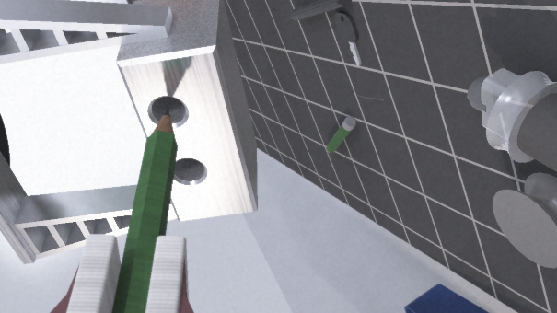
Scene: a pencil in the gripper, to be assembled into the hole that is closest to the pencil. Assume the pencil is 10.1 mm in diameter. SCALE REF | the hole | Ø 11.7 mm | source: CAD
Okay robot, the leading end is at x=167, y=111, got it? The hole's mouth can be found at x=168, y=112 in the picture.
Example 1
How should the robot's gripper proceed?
Move the pencil 2.5 mm farther from the camera. Then guide it straight in.
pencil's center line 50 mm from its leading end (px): x=148, y=225
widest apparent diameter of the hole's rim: 35 px
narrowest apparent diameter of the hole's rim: 27 px
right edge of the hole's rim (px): x=185, y=115
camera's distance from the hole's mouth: 20.5 cm
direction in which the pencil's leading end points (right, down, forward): [0.00, -0.70, 0.72]
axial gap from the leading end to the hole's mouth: 2.5 mm
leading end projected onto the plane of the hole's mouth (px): x=168, y=106
